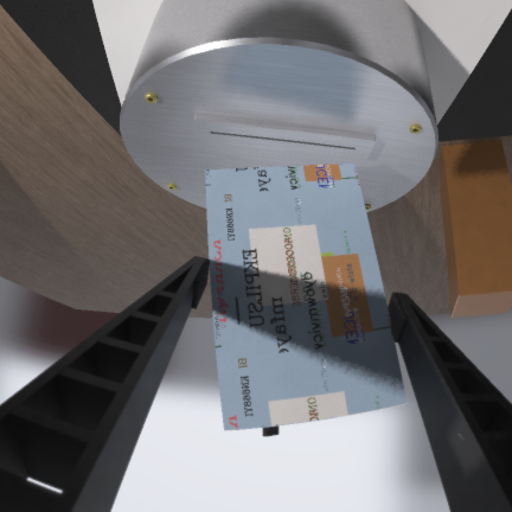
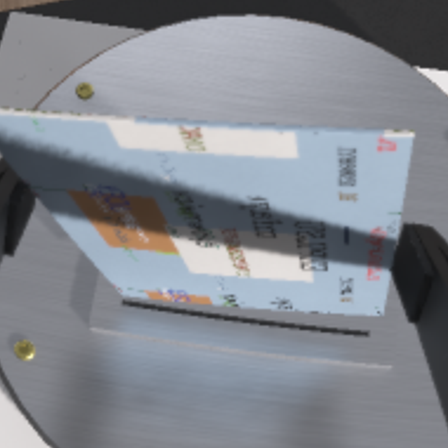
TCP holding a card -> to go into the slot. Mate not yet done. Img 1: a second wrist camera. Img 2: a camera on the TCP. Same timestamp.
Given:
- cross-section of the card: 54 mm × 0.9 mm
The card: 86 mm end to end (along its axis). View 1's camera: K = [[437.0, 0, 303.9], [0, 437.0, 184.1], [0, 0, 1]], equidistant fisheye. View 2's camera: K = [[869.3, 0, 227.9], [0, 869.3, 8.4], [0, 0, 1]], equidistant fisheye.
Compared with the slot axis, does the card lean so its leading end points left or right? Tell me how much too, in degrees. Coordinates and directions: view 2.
9° right
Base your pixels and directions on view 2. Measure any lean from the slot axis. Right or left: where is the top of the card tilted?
left
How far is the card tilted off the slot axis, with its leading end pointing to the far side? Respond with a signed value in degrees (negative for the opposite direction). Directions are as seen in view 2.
5
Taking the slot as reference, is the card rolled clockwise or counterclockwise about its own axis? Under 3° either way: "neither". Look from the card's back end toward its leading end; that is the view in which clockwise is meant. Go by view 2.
neither
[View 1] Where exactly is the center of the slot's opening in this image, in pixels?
(283, 140)
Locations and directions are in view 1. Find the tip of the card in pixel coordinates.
(281, 166)
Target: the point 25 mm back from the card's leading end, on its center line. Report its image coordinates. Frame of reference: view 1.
(290, 230)
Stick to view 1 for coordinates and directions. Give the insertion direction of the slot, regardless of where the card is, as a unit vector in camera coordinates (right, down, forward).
[0.04, -0.88, 0.48]
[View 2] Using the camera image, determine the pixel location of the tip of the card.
(250, 306)
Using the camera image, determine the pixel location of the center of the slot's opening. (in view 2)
(246, 320)
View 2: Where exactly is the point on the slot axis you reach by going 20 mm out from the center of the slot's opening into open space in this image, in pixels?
(254, 293)
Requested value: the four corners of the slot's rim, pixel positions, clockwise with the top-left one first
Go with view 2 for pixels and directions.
(127, 300), (364, 331), (364, 336), (126, 305)
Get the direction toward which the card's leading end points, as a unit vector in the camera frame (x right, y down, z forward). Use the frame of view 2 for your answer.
[0.12, 0.55, 0.82]
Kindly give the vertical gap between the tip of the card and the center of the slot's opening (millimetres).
11.3
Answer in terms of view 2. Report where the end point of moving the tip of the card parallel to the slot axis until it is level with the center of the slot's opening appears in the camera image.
(246, 320)
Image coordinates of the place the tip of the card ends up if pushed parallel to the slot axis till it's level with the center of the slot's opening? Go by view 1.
(283, 140)
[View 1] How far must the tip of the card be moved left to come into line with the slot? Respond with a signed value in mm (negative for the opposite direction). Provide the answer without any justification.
0.0
